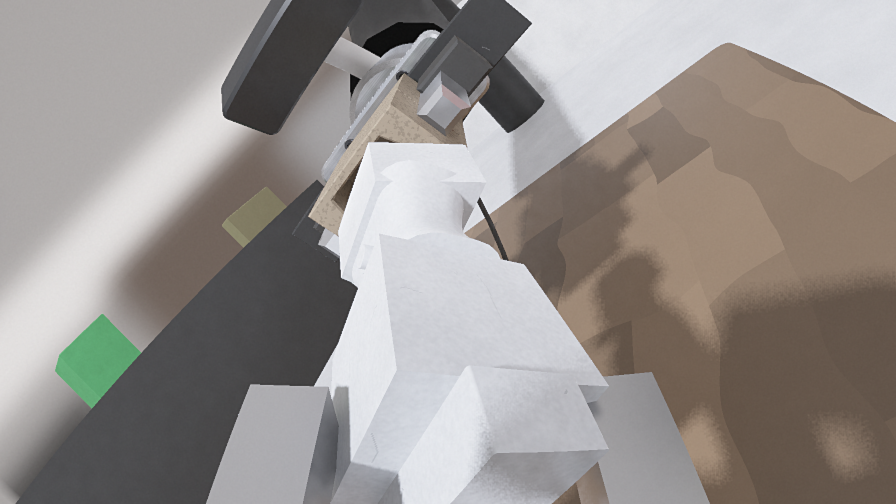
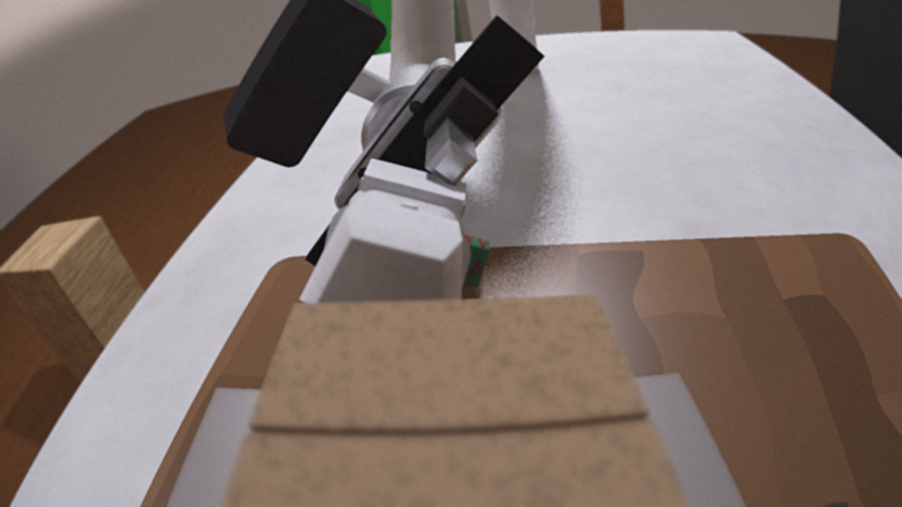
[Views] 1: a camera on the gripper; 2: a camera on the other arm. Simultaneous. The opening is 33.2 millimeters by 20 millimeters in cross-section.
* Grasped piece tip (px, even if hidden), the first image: (391, 182)
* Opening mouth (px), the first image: (385, 191)
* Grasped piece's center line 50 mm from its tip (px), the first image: (432, 347)
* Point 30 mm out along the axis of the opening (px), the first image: (372, 244)
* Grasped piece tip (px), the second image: (387, 287)
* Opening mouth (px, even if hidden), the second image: (447, 373)
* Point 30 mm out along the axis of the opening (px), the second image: (443, 266)
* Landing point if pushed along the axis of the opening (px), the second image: (377, 358)
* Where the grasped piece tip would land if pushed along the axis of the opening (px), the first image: (397, 157)
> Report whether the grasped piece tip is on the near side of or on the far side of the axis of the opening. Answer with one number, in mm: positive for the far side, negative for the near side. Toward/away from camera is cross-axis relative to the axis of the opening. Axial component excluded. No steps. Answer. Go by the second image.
-2.2
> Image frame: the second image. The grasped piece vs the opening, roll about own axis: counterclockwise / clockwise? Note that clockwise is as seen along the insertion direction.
Counterclockwise
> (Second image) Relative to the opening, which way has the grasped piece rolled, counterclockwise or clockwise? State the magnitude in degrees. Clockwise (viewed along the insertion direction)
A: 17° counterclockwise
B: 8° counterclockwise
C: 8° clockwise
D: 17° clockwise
A
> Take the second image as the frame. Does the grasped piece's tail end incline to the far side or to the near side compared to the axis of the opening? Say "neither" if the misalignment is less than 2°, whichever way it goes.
Far side
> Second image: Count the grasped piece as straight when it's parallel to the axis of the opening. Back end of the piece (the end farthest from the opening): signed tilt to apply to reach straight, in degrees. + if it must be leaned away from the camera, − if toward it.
-14°
